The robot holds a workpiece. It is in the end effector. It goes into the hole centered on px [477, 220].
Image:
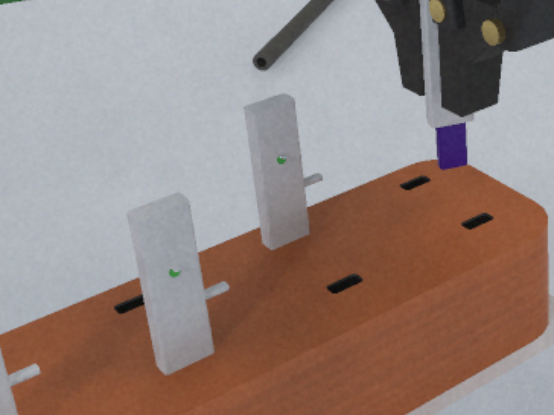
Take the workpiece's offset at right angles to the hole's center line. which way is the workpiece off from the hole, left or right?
left
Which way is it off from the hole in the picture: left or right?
Left
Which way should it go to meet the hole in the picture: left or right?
Right
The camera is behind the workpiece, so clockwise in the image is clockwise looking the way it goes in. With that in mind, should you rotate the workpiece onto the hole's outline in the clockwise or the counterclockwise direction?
Rotate it in the counterclockwise direction.
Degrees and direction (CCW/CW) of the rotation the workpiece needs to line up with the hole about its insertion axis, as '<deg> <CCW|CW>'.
20 CCW
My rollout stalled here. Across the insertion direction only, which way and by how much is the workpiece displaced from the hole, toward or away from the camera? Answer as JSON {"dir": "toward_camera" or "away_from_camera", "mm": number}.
{"dir": "away_from_camera", "mm": 7.8}
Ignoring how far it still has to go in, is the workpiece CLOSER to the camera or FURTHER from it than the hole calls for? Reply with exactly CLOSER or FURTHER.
FURTHER
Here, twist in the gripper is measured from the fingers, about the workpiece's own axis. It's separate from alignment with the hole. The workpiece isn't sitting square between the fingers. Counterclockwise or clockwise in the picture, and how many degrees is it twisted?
Clockwise, 20°
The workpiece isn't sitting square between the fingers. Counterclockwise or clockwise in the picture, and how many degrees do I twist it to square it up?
Counterclockwise, 20°
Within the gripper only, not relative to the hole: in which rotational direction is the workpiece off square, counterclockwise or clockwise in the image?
Clockwise
